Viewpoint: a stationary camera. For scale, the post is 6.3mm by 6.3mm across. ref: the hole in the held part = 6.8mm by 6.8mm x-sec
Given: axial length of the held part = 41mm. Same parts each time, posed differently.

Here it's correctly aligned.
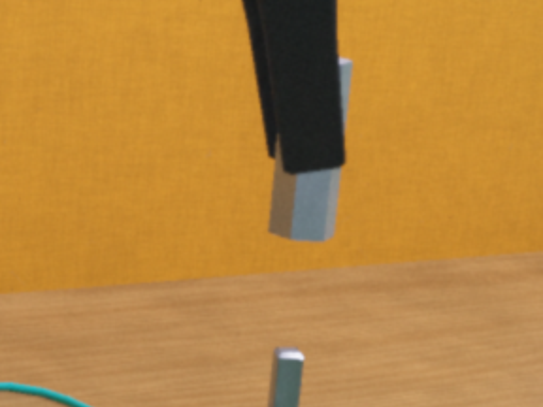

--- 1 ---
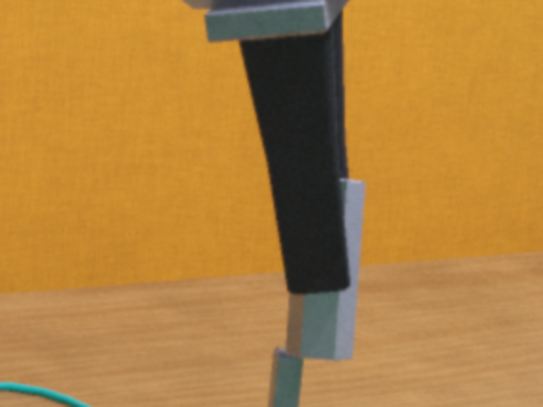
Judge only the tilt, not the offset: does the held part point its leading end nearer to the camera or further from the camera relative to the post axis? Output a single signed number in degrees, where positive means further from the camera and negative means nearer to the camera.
-9
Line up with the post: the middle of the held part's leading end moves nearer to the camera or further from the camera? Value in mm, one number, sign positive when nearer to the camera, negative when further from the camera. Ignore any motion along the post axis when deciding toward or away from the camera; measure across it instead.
-9.6

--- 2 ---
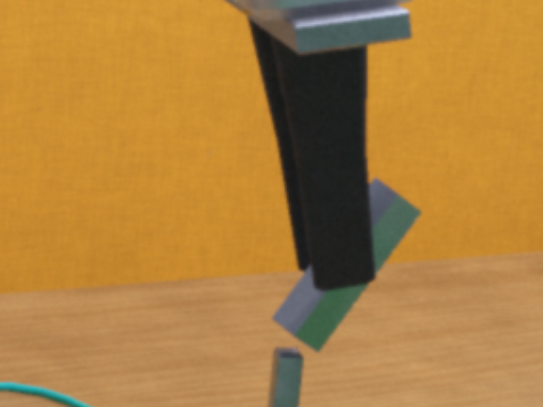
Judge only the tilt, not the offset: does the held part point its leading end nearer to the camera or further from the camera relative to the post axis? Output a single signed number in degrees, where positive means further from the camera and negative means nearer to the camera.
-10
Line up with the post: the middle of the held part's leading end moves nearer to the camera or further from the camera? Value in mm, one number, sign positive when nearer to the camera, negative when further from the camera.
-1.1

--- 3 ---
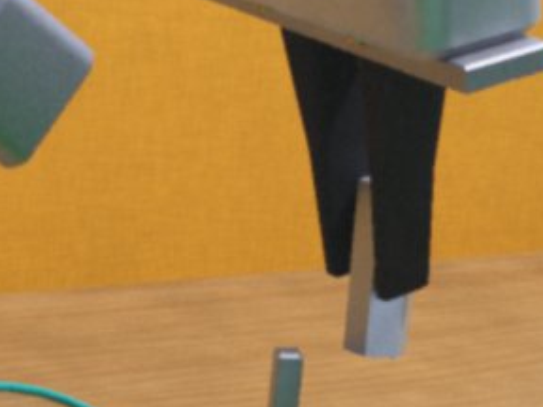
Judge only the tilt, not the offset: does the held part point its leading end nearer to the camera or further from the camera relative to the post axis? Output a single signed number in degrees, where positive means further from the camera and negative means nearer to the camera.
-3
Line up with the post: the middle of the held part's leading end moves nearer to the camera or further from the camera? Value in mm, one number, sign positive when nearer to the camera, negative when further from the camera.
5.2

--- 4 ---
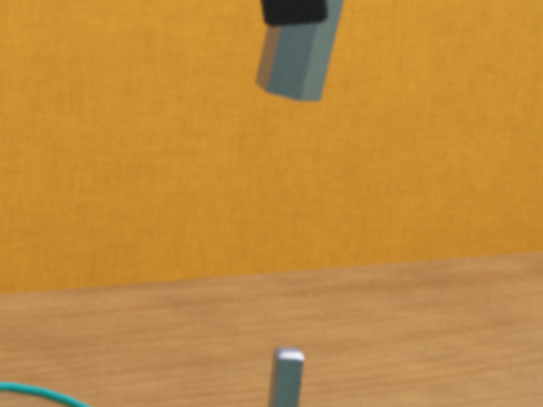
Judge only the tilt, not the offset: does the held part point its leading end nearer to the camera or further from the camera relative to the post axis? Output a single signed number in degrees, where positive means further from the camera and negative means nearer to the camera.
2
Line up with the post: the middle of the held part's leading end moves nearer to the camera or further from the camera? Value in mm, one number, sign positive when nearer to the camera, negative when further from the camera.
6.2

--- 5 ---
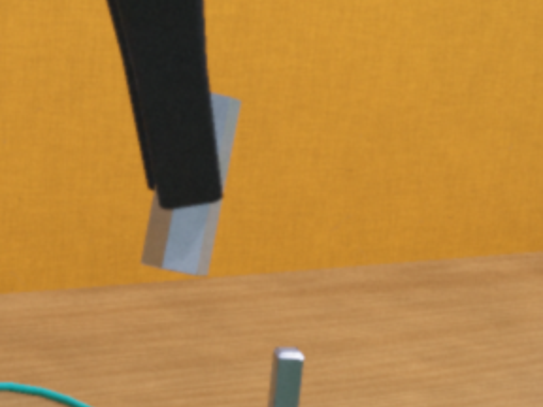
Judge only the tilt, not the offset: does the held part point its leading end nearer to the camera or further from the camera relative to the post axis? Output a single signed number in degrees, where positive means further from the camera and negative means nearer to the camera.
-11
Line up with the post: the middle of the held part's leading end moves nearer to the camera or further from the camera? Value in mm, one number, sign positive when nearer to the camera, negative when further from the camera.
-4.6

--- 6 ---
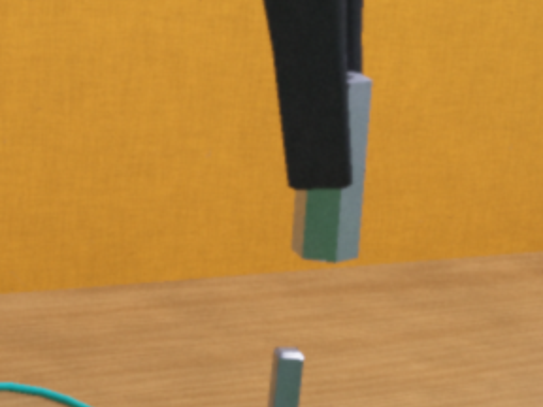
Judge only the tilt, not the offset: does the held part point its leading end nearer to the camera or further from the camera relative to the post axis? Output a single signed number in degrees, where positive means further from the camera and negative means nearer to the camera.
2
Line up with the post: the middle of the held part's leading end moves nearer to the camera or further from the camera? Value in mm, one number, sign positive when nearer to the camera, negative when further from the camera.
-7.2

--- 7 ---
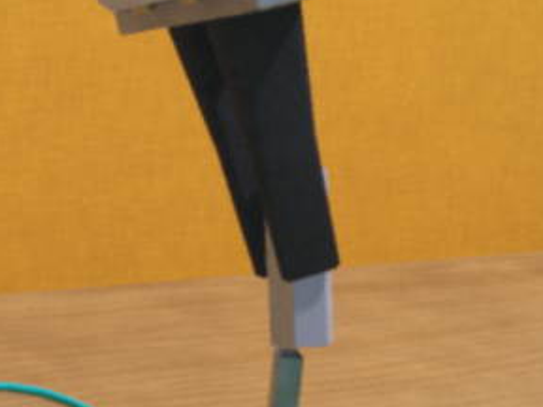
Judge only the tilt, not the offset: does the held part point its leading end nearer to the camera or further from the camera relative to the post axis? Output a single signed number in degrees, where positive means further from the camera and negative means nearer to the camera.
-9
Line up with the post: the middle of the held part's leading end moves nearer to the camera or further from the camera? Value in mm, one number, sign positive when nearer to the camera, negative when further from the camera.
-1.6
